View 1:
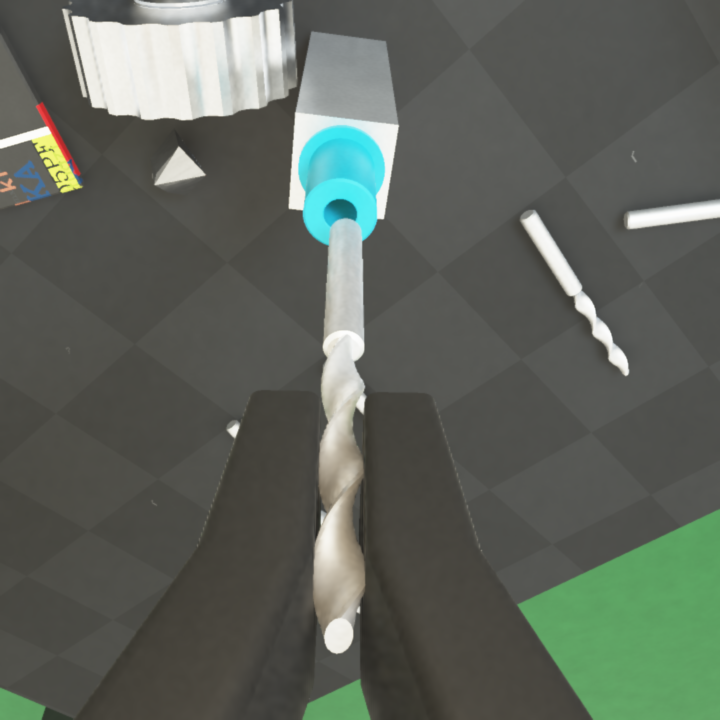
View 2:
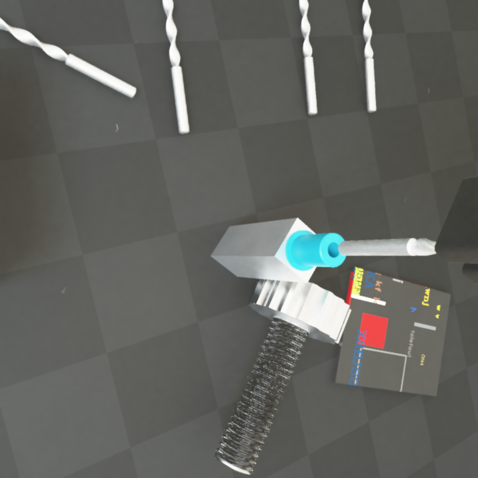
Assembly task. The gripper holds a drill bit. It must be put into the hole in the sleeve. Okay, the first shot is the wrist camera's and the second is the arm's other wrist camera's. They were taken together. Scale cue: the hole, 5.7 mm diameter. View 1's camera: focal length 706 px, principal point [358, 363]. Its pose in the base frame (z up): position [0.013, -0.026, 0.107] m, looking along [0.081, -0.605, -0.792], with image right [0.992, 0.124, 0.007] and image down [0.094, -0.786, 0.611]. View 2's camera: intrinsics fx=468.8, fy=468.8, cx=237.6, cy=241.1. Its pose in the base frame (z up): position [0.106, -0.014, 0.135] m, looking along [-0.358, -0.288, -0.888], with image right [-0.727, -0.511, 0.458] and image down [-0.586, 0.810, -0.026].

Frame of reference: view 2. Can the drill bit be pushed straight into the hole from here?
No. Move the drill bit 0.5 mm down in the image and 0.8 mm farther from the camera. Then guide it straight in.
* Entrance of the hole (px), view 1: [340, 215]
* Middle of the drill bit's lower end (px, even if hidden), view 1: [345, 231]
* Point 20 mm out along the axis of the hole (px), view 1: [338, 276]
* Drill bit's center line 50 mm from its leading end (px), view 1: [341, 451]
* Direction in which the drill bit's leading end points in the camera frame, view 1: [-0.01, -0.61, 0.79]
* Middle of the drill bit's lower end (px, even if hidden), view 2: [343, 248]
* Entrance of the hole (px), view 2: [334, 249]
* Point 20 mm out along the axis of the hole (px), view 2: [373, 249]
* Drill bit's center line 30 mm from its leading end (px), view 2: [409, 247]
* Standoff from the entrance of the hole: 6.0 mm
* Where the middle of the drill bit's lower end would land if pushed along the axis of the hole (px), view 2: [332, 248]
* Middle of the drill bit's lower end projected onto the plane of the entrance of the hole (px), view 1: [345, 215]
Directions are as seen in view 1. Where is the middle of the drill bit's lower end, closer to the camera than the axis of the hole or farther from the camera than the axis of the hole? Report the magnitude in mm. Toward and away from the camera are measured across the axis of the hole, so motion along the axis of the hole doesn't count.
0.0 mm
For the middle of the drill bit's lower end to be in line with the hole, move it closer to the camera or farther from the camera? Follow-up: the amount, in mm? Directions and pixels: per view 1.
0.0 mm
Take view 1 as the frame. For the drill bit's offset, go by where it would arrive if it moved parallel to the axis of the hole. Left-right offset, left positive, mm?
-1.0 mm
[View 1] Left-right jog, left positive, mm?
1.0 mm
